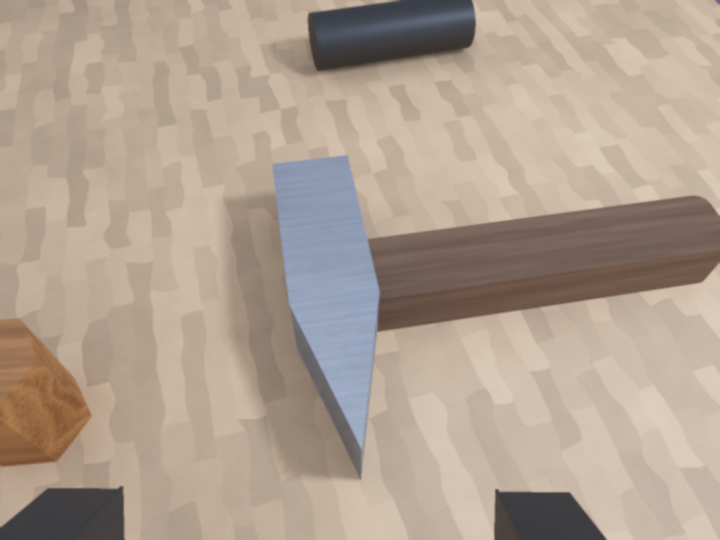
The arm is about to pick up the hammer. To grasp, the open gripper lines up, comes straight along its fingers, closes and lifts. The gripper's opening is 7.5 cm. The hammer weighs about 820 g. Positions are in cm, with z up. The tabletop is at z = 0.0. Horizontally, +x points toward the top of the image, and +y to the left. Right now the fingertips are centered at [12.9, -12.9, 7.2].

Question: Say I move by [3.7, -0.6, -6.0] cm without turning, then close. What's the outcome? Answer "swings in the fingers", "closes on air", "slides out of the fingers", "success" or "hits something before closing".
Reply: swings in the fingers
